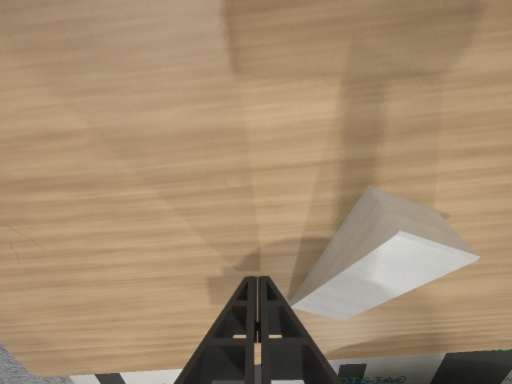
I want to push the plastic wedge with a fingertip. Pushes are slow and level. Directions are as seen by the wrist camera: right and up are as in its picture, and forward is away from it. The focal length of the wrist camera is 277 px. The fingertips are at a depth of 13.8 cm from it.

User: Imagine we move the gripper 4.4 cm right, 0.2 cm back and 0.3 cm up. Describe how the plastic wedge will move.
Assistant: It slides, and turns counterclockwise by about 25° (seen from above).
